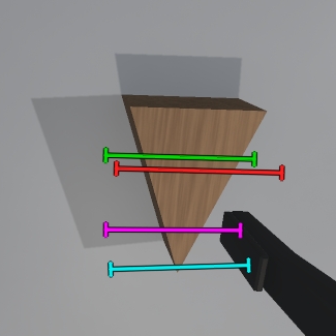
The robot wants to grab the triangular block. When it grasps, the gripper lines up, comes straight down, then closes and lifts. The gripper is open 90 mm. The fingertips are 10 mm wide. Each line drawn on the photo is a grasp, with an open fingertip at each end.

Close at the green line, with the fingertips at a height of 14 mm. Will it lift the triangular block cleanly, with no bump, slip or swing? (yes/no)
yes
